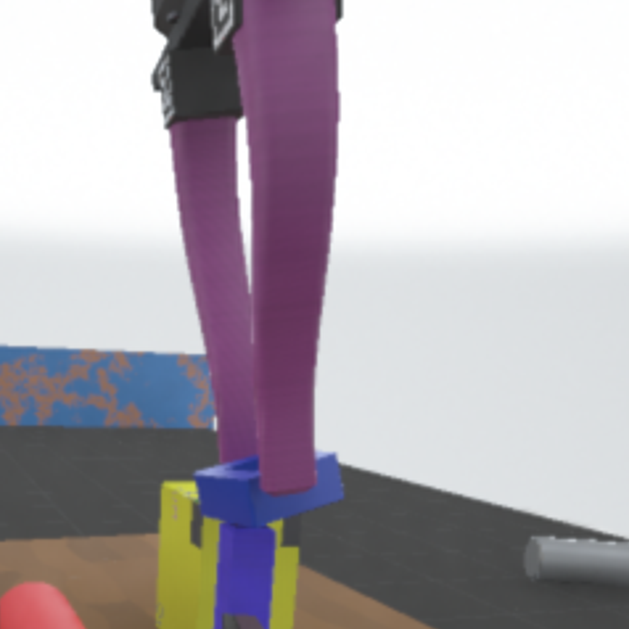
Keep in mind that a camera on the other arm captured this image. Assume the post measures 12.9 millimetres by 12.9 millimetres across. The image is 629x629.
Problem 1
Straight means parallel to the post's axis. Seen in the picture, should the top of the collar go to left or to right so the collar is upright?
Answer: right

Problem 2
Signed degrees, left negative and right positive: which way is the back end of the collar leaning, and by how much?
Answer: -13.9°

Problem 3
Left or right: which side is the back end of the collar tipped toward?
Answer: Left

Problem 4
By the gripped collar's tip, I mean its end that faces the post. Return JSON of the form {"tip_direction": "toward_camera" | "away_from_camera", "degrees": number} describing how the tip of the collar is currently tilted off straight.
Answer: {"tip_direction": "away_from_camera", "degrees": 2.8}

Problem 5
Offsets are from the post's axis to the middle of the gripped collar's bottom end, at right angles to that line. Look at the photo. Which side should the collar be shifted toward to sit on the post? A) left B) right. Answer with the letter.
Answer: A
